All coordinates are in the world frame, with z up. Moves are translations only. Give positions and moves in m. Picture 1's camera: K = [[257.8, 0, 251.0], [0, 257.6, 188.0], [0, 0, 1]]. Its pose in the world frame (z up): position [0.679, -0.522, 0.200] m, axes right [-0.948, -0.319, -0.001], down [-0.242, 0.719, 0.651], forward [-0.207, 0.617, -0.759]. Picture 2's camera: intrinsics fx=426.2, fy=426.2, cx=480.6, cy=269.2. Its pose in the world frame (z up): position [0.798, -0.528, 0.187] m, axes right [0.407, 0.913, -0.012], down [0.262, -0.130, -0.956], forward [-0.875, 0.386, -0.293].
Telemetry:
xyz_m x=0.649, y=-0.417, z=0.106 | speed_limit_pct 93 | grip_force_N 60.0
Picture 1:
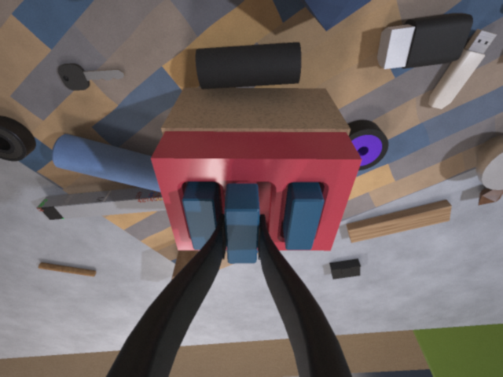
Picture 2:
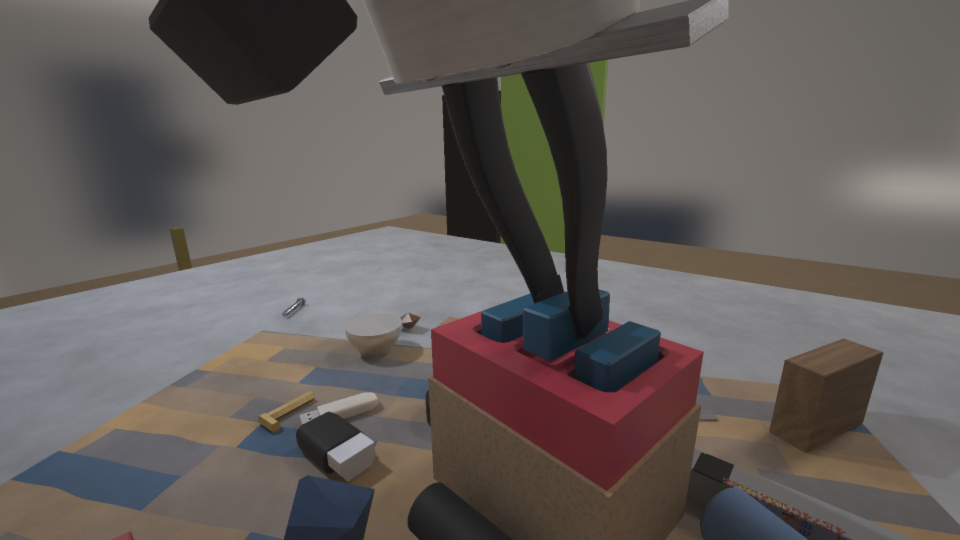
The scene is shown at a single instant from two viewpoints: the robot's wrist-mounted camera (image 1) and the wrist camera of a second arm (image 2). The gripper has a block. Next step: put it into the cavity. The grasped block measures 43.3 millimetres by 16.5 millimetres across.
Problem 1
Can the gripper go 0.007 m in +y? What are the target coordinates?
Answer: x=0.649, y=-0.410, z=0.106
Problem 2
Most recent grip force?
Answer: 60.0 N
